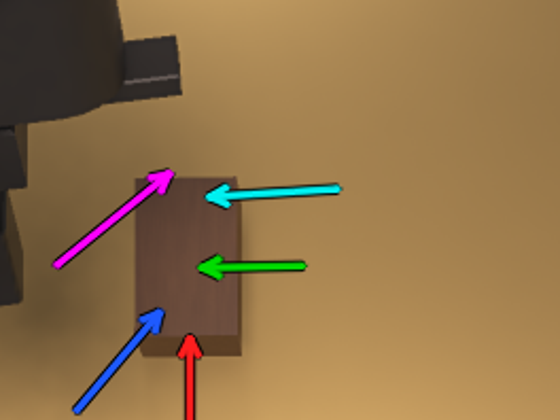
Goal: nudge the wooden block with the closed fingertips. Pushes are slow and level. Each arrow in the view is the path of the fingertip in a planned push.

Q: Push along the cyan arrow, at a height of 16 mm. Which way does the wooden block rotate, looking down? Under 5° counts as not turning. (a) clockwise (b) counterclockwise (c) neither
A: b
